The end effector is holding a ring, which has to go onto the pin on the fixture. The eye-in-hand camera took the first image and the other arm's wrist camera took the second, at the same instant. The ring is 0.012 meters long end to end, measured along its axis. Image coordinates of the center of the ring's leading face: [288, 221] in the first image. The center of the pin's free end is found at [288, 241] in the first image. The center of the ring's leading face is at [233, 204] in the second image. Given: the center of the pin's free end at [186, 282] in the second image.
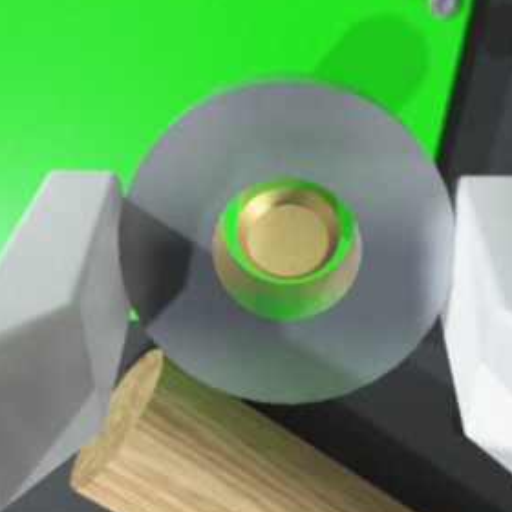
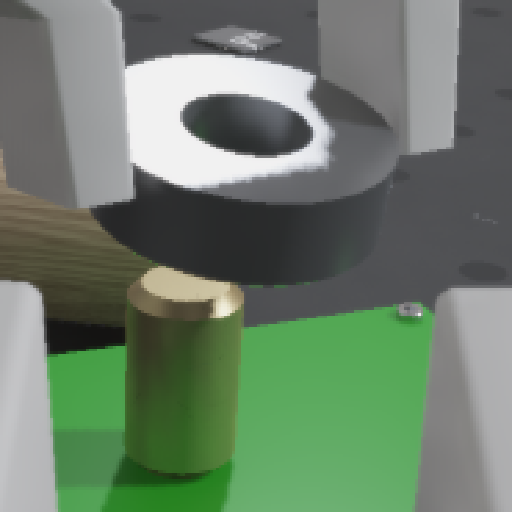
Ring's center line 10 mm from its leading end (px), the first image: [287, 245]
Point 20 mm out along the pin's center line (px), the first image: [287, 313]
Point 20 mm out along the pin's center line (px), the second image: [191, 146]
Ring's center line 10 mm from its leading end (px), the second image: [244, 136]
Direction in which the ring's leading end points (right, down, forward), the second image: [-0.16, 0.82, 0.54]
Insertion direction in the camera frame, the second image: [-0.06, 0.91, 0.42]
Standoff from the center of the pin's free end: 15.8 mm
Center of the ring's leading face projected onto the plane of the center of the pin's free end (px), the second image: [227, 313]
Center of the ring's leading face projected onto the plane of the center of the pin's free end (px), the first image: [288, 173]
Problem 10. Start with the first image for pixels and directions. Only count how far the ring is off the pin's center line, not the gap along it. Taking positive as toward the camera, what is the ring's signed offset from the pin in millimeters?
+11.4 mm
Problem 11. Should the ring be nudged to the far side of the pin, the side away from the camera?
Yes
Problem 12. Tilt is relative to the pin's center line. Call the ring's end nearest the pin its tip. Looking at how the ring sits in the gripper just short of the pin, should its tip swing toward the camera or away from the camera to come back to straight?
Its tip should swing 10° toward the camera.
